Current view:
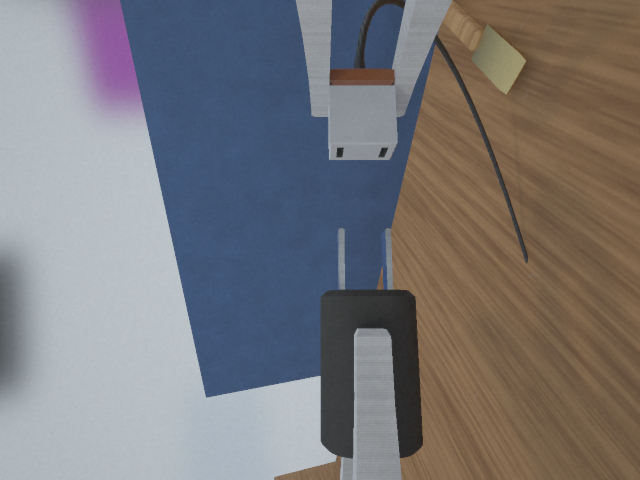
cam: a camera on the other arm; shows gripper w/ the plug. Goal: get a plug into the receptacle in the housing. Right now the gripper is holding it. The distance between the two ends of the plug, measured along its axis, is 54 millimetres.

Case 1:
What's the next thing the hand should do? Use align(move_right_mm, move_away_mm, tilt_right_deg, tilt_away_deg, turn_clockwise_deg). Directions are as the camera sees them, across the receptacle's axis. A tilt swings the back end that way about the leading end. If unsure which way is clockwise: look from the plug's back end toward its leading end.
align(0.0, 0.0, 0, 0, 0)
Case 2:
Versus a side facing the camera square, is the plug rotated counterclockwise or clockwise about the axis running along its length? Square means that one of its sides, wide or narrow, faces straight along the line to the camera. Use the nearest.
Clockwise
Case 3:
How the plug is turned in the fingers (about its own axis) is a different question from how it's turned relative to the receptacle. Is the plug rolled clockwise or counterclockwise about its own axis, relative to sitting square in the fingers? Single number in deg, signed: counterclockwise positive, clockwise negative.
0
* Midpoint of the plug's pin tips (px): (363, 230)
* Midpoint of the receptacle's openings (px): (361, 152)
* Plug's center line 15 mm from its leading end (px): (364, 283)
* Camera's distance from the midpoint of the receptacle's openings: 11.0 cm
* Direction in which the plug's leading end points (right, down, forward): [0.00, -0.98, 0.20]
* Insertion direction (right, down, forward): [0.00, -0.98, 0.20]
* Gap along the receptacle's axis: 23.5 mm
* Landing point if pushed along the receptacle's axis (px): (361, 152)
